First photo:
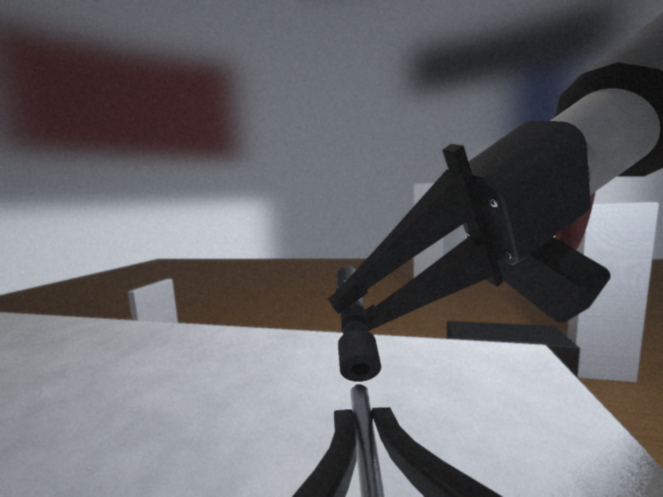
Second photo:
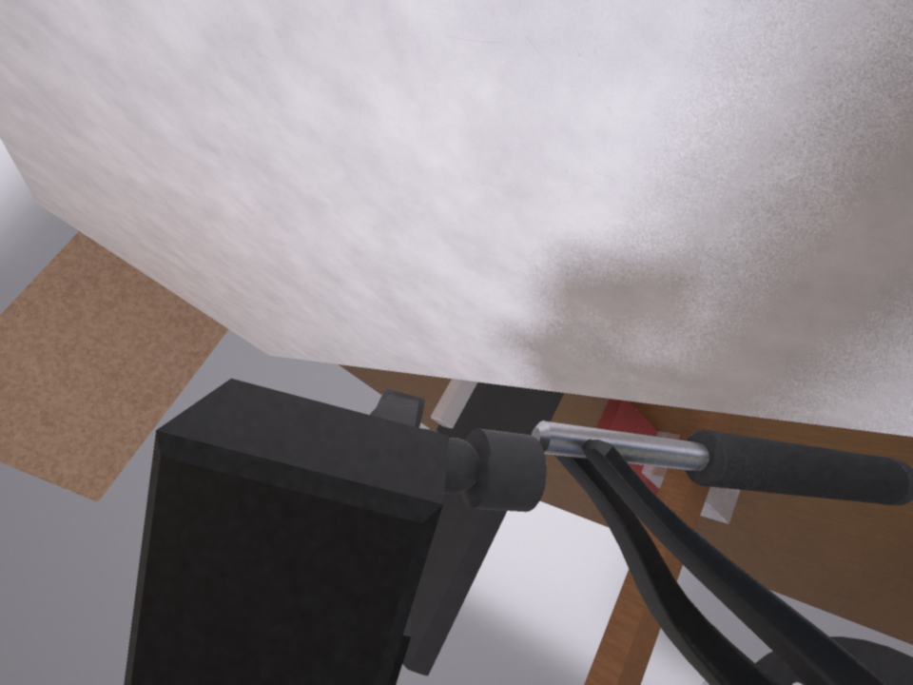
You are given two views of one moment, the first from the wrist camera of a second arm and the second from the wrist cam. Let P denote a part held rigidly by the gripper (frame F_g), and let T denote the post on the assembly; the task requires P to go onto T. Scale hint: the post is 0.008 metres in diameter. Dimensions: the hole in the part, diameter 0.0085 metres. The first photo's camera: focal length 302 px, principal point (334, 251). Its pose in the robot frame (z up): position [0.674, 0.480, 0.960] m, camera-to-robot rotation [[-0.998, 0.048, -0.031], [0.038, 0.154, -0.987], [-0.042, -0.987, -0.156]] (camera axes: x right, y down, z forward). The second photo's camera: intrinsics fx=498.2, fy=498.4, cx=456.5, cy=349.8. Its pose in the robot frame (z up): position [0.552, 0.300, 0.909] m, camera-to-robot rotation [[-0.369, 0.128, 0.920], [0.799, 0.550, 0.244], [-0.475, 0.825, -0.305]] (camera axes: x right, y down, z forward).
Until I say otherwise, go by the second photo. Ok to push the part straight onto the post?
No. Move the part 9 mm toward the top of the picture and 1 mm further from the camera. Then guide it straight on.
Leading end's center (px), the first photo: (360, 369)
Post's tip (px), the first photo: (358, 386)
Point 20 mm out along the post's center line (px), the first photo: (353, 349)
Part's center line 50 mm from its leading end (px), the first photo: (349, 293)
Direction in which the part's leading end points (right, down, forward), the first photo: [0.05, 0.54, -0.84]
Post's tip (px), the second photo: (535, 436)
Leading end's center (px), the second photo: (527, 472)
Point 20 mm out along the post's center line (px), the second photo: (462, 426)
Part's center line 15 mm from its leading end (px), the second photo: (471, 467)
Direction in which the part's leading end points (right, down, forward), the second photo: [0.92, 0.17, 0.35]
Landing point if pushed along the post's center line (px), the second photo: (534, 473)
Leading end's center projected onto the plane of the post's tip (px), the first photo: (361, 373)
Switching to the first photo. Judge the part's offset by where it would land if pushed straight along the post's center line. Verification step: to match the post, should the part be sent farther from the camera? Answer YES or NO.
YES
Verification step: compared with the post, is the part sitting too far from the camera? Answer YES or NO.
NO
